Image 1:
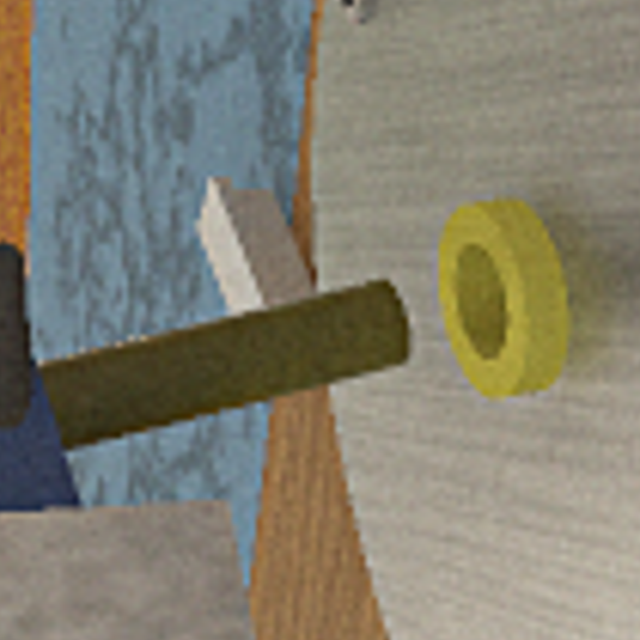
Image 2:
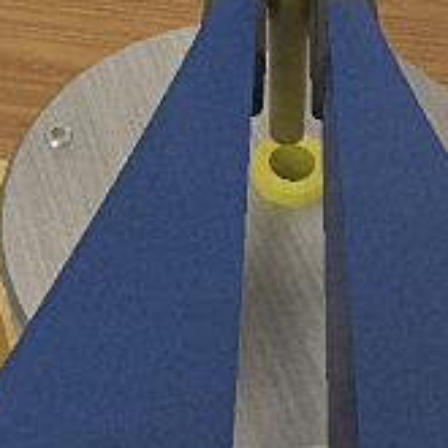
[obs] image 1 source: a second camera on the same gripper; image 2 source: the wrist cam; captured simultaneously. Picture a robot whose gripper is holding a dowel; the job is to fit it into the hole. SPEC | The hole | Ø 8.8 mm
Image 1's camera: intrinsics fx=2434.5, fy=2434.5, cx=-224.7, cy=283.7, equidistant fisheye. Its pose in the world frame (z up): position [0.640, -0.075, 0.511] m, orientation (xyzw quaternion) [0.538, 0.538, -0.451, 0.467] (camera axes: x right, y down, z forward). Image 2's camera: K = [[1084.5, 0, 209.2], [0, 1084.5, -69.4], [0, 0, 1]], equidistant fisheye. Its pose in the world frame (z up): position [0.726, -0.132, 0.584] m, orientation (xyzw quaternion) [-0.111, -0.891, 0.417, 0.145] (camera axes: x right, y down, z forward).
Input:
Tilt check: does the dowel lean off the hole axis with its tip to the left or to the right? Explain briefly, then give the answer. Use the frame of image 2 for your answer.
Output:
Tip at (286, 131)
30 mm back along its center line: (289, 16)
If it were straight, that would be at (301, 17)
The difference has a component of 12.6 px to the left
At about 6.08 px/mm, that's 12.6 / 6.08 = 2.1 mm
Its rear end leans asin(2.1 / 30) = 4° that way, so its tip points to the right
=> Right

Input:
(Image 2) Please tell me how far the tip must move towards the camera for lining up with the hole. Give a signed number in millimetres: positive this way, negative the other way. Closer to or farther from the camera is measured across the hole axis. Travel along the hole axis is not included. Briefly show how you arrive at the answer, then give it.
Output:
Image 2: tip at (286, 131), hole at (292, 162)
Image 1: tip at (392, 322), hole at (480, 301)
Let g be the gap along the axis, d the offset away from image 2's camera, and s the offset to the right in image 2
s ≈ -1.8 mm
In image 2 it looks 5.6 mm out along the axis: 0.61 g + 0.8 d + 0.01 s = 5.6
In image 1 it looks 6.9 mm out along the axis: 0.91 g + 0.35 d - 0.23 s = 6.9
Solving: g = 6.3 mm, d = 2.2 mm
=> 2.2

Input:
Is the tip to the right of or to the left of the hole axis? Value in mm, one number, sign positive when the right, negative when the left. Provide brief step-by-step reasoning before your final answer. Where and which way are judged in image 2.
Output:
Tip at (286, 131), hole at (292, 162)
Gap along the axis ≈ 6.2 mm
Pushed straight in, it lands at (283, 151)
Its miss has a component of 9.8 px to the left
Scale that way ≈ 5.32 px/mm
Offset = 9.8 / 5.32 = 1.8 mm
=> -1.8
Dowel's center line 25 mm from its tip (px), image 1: (79, 399)
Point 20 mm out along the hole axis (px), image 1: (235, 346)
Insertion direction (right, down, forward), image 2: [-0.03, 0.76, 0.65]
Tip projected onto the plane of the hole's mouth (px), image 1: (465, 308)
